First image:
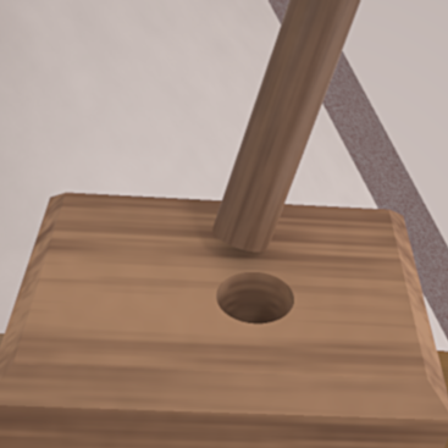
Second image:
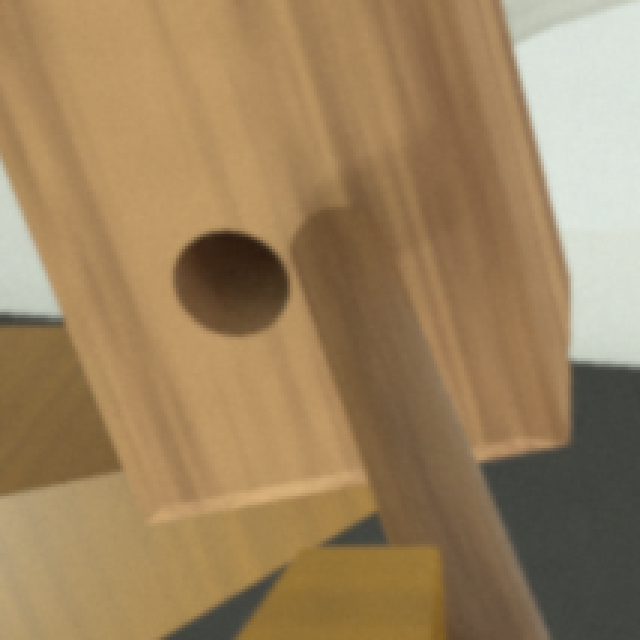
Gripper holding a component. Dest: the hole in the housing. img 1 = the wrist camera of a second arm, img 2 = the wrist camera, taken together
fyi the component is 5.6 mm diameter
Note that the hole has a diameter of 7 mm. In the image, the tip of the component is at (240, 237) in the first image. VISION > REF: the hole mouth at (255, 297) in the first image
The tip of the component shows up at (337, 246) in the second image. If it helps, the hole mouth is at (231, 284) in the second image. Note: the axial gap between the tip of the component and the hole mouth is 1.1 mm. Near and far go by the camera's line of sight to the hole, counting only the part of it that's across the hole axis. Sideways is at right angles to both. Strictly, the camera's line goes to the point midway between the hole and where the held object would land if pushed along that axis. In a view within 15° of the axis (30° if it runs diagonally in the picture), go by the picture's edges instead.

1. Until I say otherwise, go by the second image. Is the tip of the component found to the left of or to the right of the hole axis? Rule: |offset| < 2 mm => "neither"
right
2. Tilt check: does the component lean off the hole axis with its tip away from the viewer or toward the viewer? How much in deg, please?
toward, 5°
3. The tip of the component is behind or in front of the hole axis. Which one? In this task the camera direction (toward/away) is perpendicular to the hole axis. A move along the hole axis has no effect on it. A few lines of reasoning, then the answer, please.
The second image: tip at (337, 246), hole at (231, 284)
The first image: tip at (240, 237), hole at (255, 297)
Let g be the gap along the axis, d the offset away from the second image's camera, and s the offset to the right in the second image
s ≈ 5.1 mm
In the second image it looks -4.2 mm out along the axis: 0.45 g + 0.89 d - 0.04 s = -4.2
In the first image it looks 5.5 mm out along the axis: 0.75 g - 0.33 d + 0.57 s = 5.5
Solving: g = 1.2 mm, d = -5.1 mm
Answer: in front
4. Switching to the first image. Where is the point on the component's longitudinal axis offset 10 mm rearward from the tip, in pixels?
(275, 138)
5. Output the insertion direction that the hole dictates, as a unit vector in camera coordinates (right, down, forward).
[-0.08, 0.74, 0.67]
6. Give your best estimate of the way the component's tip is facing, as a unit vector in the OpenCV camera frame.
[-0.33, 0.85, 0.42]
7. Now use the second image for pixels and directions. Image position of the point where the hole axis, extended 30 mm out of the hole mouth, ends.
(127, 560)
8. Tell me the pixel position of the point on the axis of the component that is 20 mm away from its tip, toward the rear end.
(421, 468)
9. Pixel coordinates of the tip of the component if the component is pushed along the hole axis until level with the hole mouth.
(339, 239)
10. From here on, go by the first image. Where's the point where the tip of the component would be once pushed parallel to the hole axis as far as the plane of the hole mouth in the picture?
(239, 247)
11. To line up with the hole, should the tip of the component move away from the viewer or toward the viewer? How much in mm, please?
toward, 7.0 mm
